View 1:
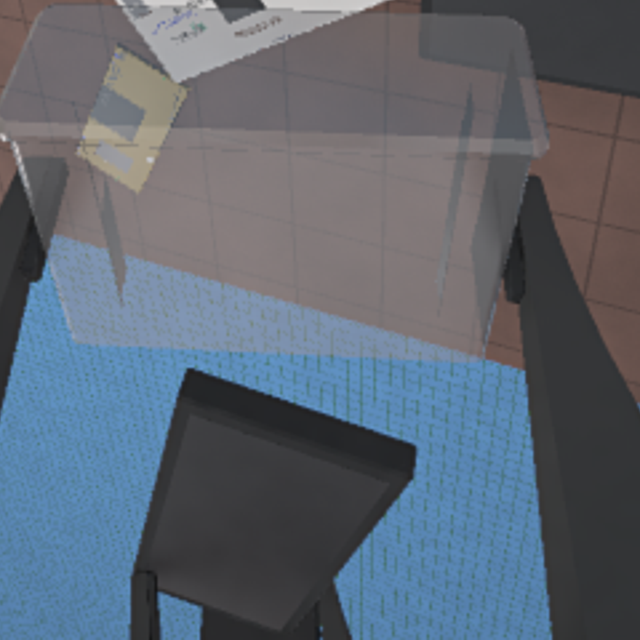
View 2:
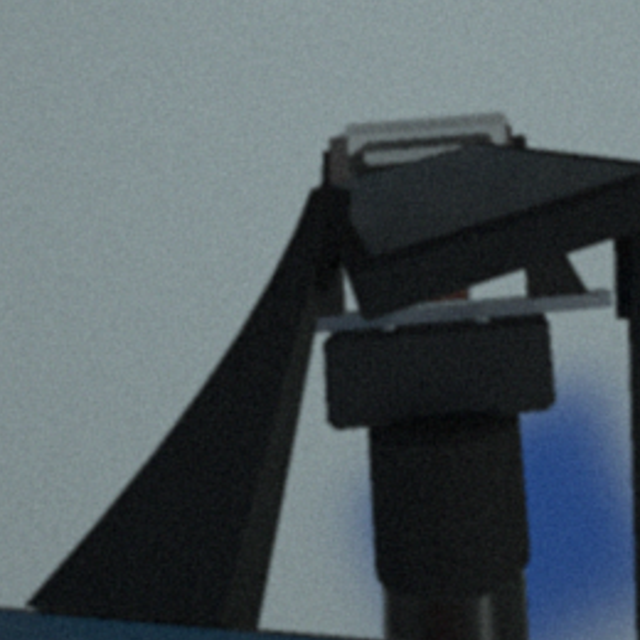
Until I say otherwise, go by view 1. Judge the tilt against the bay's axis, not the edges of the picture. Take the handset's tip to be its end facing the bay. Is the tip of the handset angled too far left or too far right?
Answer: Too far right
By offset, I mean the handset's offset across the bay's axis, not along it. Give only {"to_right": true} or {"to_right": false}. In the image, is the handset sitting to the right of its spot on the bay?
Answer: {"to_right": true}
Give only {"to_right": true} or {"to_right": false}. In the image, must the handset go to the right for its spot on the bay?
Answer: {"to_right": false}
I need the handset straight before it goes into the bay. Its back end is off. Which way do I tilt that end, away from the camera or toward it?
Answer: Toward the camera.
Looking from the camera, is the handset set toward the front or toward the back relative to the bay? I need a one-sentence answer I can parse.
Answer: It is set toward the back.
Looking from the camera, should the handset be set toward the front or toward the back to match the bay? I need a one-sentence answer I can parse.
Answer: It should be set toward the front.
